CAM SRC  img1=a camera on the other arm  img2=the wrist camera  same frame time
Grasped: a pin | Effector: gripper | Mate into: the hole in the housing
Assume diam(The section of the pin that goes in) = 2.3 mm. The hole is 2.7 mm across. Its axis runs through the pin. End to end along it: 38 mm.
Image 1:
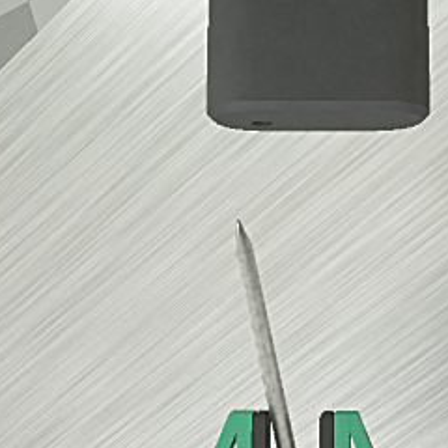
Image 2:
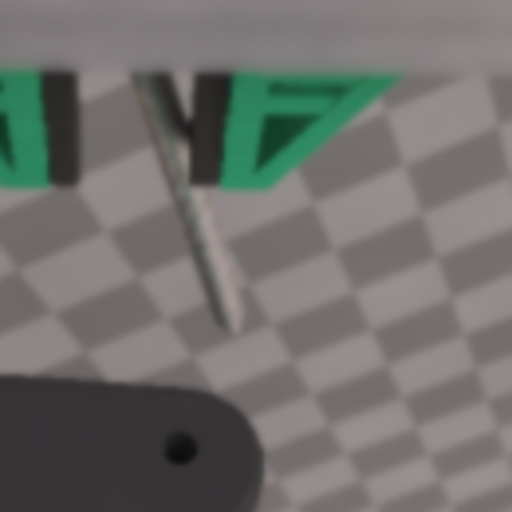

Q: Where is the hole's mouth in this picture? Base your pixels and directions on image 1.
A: (261,123)

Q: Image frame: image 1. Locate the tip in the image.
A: (237,219)

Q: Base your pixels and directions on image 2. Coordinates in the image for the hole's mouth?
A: (180,448)

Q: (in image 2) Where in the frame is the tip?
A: (235,335)

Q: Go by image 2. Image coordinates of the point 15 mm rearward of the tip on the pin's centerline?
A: (197,218)

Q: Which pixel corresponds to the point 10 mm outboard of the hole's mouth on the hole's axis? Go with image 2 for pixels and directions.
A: (184,397)

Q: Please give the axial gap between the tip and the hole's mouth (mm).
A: 11.0

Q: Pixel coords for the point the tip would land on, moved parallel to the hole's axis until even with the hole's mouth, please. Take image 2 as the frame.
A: (226,396)

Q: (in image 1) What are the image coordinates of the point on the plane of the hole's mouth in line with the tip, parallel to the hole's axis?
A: (238,131)

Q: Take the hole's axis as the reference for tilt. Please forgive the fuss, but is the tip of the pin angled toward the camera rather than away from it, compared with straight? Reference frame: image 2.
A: Yes

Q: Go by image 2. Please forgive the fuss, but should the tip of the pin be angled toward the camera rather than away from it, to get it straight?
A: No

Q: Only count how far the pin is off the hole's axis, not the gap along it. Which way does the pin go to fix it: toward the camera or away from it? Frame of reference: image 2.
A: Toward the camera, 4.5 mm.

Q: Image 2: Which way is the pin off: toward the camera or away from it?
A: Away from the camera, 4.5 mm.
